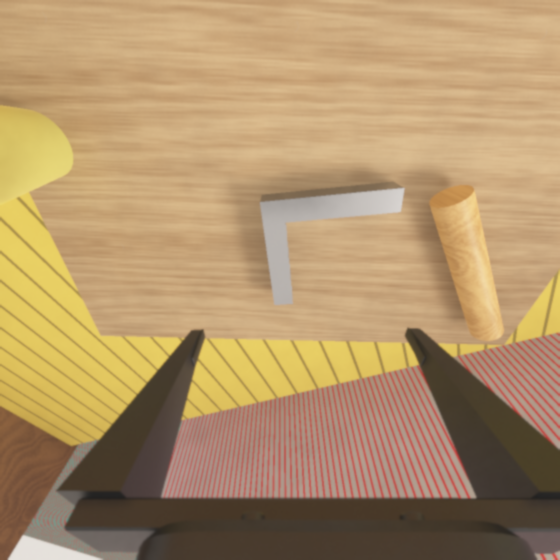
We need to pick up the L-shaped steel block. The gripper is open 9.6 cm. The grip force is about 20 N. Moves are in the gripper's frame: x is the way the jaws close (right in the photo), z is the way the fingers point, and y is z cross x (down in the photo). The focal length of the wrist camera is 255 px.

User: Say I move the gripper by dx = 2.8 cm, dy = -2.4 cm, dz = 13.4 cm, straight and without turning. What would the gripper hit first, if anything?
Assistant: The L-shaped steel block

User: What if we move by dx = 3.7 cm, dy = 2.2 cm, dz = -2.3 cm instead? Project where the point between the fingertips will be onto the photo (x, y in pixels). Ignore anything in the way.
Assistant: (388, 403)

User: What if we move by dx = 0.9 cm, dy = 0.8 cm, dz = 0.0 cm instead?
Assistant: (323, 344)

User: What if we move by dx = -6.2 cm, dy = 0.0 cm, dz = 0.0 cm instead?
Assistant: (176, 333)

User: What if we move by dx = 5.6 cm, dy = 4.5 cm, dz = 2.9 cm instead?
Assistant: (382, 348)

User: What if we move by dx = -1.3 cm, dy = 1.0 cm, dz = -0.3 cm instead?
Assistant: (277, 351)

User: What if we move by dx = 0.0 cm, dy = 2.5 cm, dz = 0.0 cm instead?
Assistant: (302, 366)

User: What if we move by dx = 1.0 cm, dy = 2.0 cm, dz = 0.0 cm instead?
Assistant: (323, 359)

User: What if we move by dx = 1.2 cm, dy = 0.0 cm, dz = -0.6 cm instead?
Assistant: (331, 342)
